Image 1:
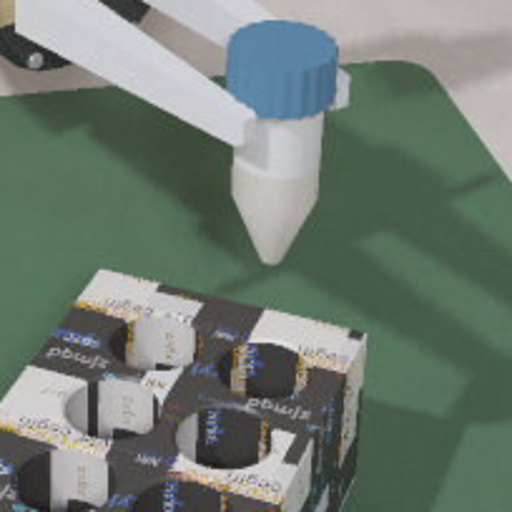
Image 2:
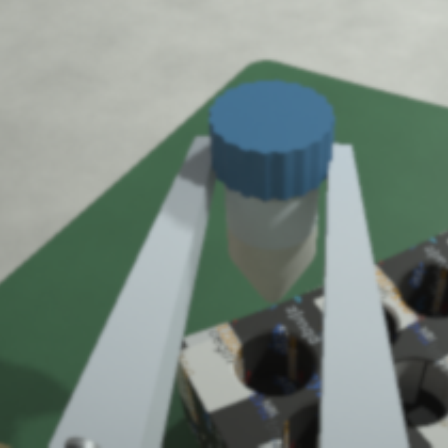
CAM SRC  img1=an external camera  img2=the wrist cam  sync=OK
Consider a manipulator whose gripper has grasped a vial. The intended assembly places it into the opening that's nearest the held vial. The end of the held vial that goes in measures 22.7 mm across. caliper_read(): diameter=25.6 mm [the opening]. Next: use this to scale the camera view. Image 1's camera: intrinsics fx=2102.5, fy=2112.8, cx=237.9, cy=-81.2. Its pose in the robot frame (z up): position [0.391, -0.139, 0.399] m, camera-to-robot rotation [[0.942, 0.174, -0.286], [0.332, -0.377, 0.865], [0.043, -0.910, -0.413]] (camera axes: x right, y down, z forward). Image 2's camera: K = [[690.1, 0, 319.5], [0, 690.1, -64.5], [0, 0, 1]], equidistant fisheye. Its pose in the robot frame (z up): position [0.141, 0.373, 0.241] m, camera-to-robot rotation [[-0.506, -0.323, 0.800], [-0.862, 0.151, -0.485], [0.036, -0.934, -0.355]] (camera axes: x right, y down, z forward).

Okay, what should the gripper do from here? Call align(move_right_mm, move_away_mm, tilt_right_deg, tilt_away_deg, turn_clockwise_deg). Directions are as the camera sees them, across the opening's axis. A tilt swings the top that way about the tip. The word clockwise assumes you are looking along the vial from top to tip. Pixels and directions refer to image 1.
align(-0.2, -0.2, 0, 0, 0)
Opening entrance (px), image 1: [263, 367]
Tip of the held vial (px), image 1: [271, 258]
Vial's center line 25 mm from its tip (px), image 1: [275, 177]
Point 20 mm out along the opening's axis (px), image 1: [267, 306]
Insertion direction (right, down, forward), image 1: [-0.04, 0.91, 0.41]
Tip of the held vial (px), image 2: [272, 295]
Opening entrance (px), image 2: [274, 362]
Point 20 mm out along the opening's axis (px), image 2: [273, 326]
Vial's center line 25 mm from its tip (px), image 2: [271, 234]
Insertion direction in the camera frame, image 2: [-0.04, 0.93, 0.35]
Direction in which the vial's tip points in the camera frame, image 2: [-0.04, 0.93, 0.35]
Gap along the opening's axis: 35.1 mm
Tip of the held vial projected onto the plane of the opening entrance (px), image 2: [273, 362]
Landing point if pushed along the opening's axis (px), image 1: [264, 367]
